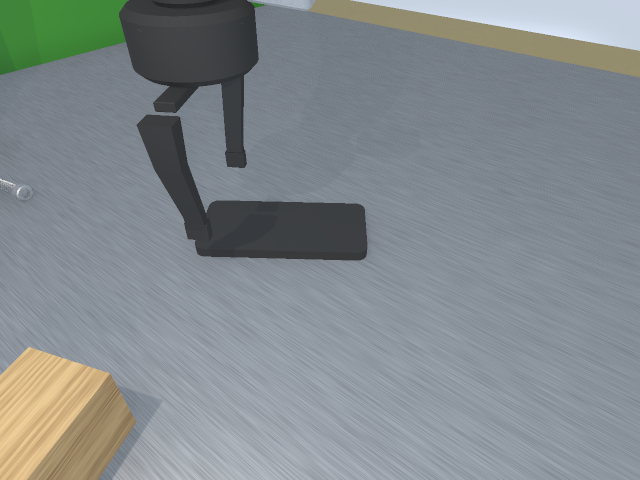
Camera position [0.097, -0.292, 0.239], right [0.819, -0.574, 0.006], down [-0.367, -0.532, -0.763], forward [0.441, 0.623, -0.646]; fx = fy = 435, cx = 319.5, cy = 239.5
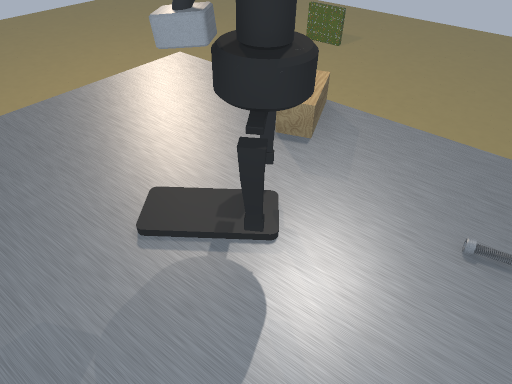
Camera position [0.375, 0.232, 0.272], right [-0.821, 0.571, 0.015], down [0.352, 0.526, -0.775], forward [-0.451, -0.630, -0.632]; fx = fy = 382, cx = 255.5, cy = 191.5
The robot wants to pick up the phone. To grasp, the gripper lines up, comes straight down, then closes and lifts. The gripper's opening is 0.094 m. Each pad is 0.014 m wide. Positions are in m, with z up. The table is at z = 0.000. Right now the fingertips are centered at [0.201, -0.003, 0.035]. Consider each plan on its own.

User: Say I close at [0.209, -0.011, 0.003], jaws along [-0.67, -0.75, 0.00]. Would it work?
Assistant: Yes

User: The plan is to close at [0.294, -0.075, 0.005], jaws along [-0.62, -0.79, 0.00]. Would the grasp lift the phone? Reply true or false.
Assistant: true

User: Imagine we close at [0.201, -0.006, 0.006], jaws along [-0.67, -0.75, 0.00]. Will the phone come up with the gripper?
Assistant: Yes.
